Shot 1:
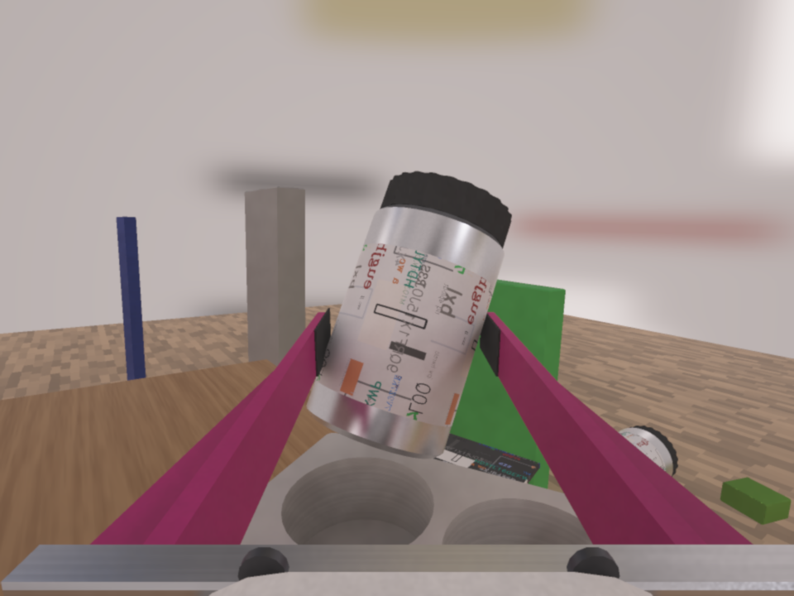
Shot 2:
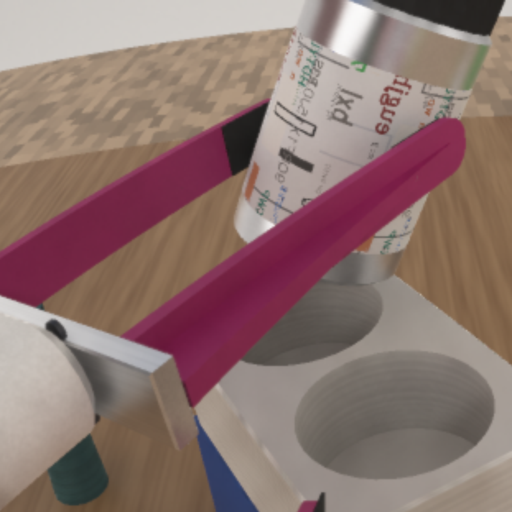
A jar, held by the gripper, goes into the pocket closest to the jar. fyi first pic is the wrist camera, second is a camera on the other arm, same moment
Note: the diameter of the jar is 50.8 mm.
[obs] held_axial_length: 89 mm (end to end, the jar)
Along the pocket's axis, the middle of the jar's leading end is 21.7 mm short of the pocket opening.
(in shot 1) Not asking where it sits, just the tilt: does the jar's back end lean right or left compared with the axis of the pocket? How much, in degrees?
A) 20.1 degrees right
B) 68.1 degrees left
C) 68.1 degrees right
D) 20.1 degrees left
A
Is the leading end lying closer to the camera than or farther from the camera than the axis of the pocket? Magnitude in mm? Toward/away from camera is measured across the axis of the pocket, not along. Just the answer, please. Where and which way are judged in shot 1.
7.2 mm farther
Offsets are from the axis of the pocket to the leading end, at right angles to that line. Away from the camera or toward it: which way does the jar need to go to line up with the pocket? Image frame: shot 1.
toward
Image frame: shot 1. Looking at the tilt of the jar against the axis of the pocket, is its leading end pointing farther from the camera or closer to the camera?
Closer
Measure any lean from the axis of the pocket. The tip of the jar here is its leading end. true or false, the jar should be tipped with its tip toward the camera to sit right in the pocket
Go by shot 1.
false
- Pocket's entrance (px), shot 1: (358, 500)
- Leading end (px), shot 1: (373, 432)
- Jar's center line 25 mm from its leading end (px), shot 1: (395, 364)
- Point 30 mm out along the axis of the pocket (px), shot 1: (357, 421)
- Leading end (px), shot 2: (314, 245)
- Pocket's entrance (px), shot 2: (298, 315)
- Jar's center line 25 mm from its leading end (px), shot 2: (341, 170)
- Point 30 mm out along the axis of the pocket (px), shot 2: (280, 229)
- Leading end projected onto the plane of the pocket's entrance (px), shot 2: (325, 306)
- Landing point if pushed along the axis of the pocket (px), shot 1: (373, 486)
